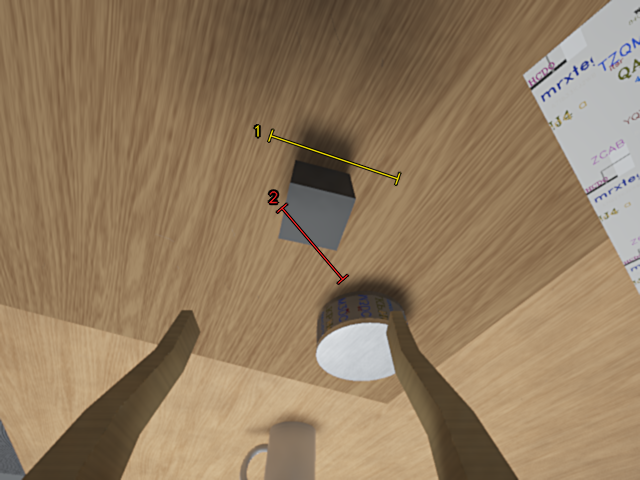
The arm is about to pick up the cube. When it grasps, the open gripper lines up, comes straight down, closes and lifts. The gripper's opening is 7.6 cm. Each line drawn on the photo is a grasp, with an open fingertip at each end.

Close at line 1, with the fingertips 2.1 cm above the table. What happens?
The fingers miss it, and close on air.
